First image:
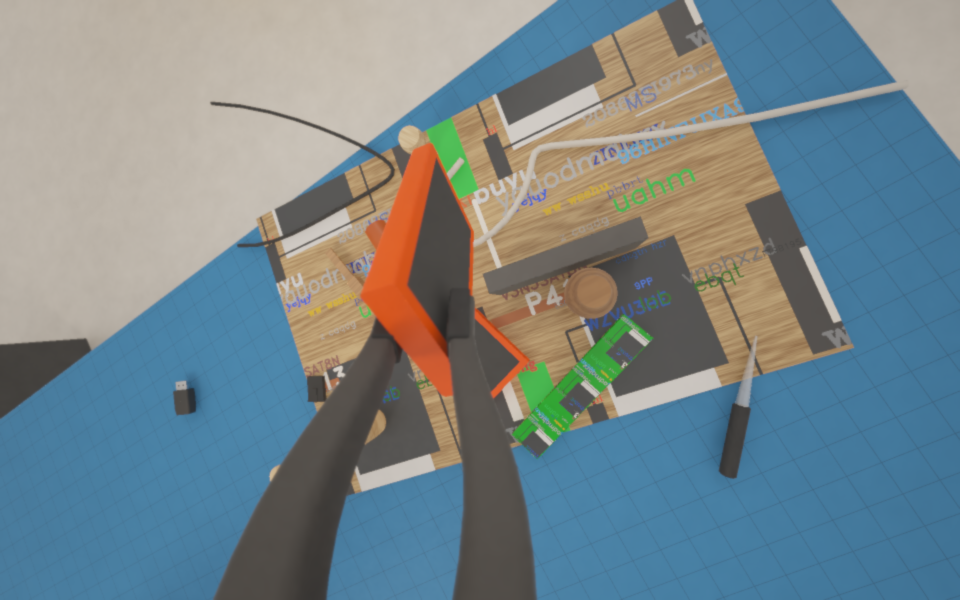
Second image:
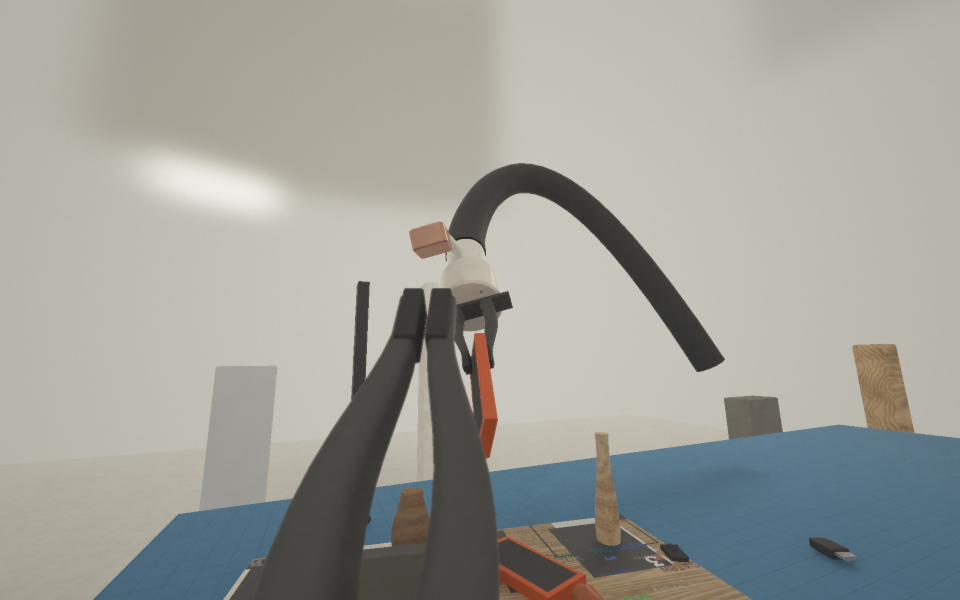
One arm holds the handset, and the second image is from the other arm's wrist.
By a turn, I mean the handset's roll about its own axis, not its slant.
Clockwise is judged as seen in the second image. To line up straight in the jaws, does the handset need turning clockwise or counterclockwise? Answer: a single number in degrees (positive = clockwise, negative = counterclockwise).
-21.5

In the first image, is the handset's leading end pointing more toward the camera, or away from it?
away
